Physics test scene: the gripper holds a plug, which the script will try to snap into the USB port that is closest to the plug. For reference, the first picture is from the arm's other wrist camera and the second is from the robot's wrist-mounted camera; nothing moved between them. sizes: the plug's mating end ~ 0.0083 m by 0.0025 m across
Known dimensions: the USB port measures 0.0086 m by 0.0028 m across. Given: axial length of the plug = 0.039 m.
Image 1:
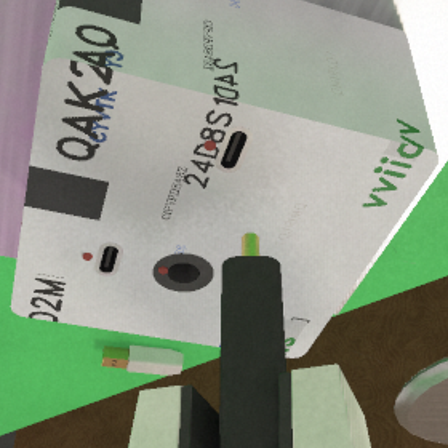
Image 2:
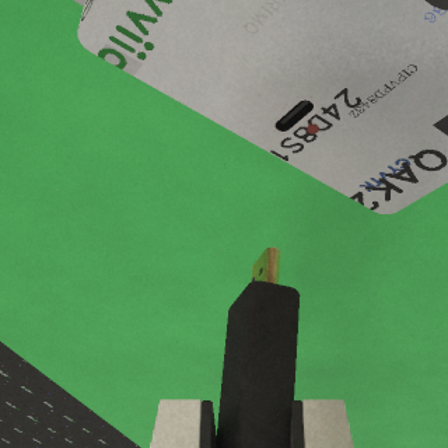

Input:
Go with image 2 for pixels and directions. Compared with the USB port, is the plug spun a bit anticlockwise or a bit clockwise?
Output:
anticlockwise
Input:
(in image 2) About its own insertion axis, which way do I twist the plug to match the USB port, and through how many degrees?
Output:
Clockwise, through 18 degrees.
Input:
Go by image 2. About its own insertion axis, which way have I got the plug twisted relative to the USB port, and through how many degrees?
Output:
Counterclockwise, through 18 degrees.
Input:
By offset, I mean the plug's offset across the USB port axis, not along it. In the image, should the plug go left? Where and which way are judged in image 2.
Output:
No
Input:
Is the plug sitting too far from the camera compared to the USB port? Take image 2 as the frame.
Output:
Yes
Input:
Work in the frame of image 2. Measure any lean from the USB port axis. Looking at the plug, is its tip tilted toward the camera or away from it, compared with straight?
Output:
toward
